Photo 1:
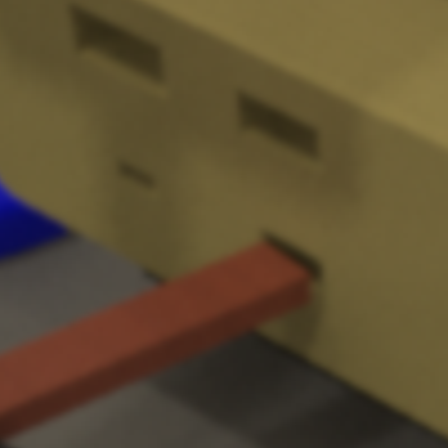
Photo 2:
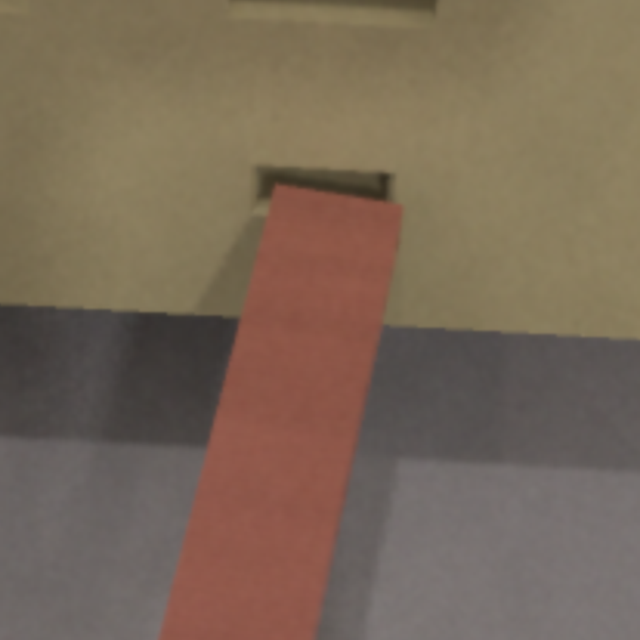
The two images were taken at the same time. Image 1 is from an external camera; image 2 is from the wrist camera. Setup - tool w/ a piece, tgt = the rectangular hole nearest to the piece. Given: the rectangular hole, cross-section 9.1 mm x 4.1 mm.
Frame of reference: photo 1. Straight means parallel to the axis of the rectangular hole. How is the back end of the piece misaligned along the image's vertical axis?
Tilted up

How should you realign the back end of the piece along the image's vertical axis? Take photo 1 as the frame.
Tilt it down

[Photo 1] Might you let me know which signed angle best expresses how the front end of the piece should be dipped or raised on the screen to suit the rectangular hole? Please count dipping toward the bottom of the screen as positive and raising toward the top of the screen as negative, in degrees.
-6.6°

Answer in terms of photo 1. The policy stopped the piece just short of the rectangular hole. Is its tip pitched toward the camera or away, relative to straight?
Its tip is pitched toward the camera.

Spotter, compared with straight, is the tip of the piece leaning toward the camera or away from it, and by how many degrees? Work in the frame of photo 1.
Toward the camera, 4.5°

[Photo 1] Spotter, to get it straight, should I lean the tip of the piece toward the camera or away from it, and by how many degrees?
Away from the camera, 4.5°

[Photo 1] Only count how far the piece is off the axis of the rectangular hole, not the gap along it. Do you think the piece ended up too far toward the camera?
Yes

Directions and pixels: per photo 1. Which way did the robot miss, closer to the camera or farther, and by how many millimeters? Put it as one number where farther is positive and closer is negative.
-1.0 mm

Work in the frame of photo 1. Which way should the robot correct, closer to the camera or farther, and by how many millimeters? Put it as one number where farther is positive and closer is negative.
+1.0 mm

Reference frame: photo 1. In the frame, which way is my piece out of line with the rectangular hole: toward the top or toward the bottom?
bottom
